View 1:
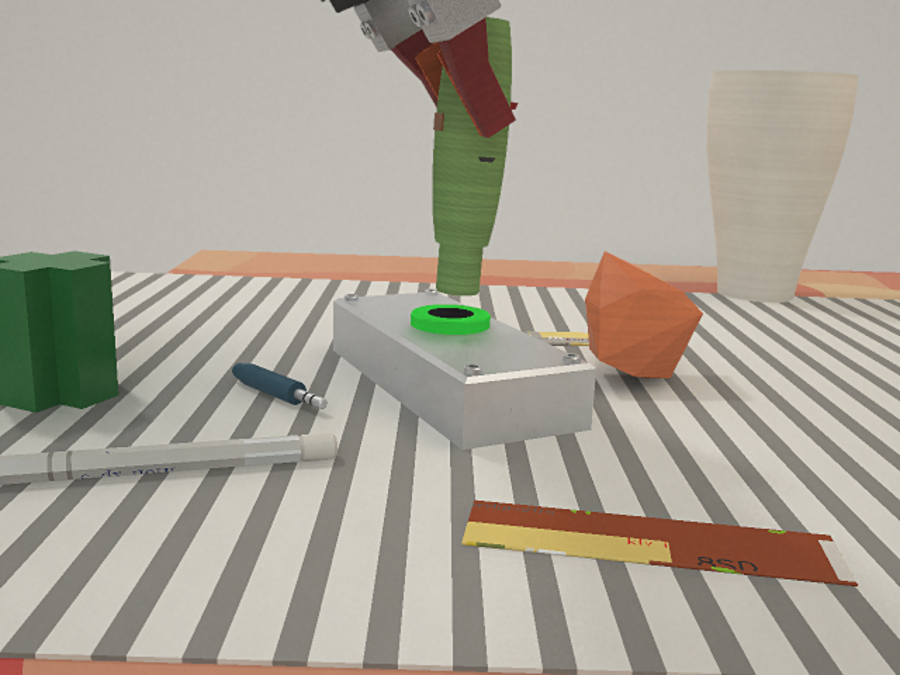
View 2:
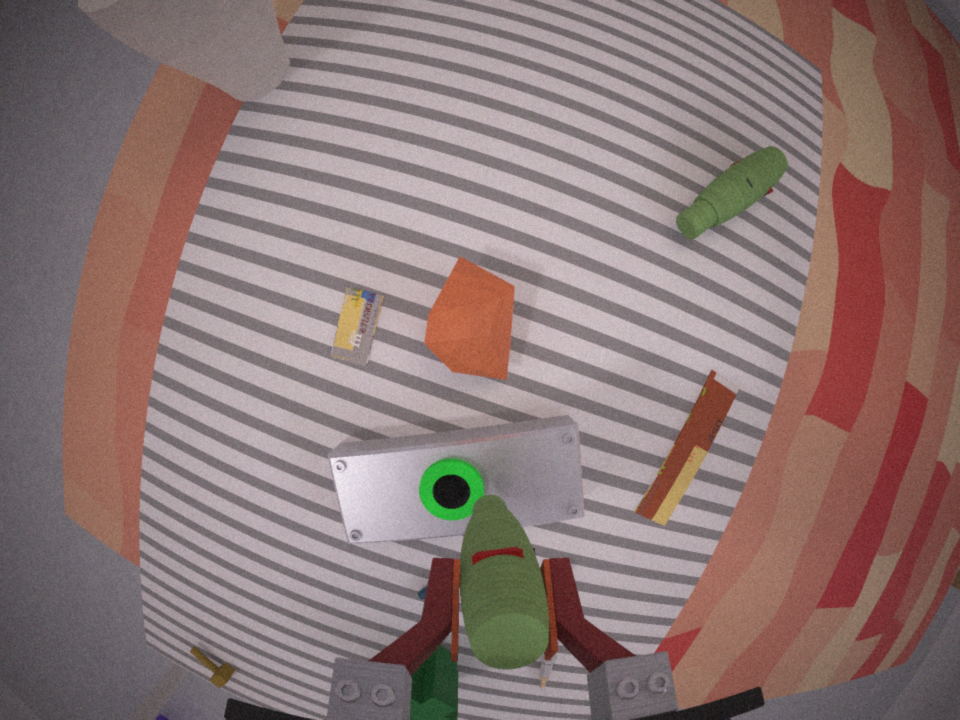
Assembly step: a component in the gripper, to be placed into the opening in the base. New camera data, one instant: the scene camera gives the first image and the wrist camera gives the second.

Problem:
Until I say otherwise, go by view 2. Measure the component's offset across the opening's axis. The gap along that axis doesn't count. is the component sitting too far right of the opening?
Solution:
yes
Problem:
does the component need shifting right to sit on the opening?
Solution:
no
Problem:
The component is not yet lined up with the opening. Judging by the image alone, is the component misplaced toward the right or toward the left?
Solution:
Toward the right
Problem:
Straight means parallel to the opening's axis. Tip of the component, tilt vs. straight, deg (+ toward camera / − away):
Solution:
-3°
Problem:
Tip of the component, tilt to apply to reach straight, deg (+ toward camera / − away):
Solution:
3°
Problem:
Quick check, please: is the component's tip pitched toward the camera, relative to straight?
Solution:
No
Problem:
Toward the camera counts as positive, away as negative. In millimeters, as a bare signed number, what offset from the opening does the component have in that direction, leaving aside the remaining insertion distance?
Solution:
-4.1
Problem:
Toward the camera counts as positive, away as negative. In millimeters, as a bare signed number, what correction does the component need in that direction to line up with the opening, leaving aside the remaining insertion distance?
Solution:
4.1
